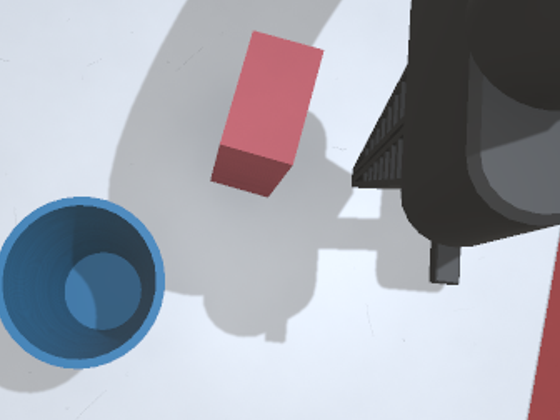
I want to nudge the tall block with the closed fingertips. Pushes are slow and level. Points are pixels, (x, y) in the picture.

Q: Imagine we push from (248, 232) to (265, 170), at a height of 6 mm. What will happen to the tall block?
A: It slides, and turns counterclockwise by about 20° (seen from above).
